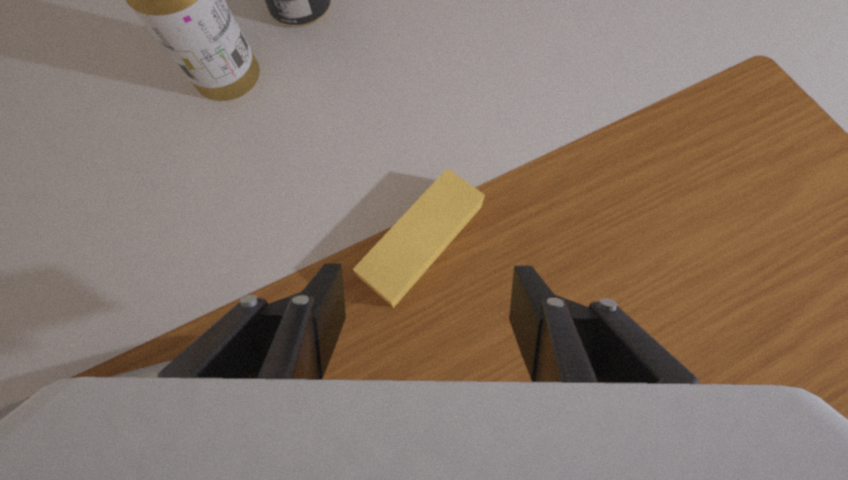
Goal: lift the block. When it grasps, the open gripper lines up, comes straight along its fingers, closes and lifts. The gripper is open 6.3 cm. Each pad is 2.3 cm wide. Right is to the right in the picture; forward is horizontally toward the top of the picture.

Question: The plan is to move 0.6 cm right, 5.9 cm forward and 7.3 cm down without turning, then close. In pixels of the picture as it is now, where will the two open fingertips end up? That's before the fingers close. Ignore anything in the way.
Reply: (384, 219) and (489, 220)

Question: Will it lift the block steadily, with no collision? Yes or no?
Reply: No
